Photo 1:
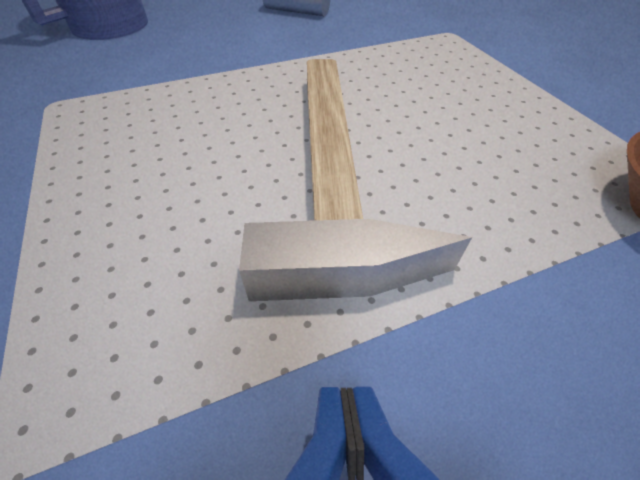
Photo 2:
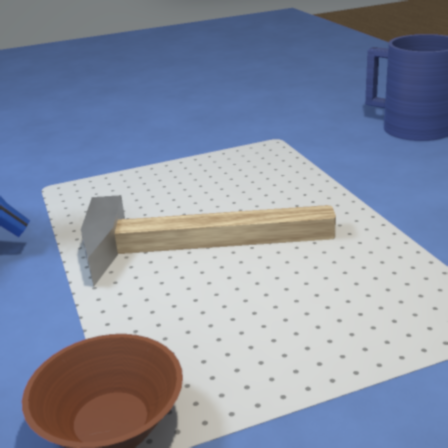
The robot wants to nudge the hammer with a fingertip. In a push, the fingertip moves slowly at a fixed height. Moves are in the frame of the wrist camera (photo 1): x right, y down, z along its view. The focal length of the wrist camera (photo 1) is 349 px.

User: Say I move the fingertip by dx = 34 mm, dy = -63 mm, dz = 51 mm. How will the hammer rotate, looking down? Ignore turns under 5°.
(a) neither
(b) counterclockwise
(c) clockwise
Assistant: b
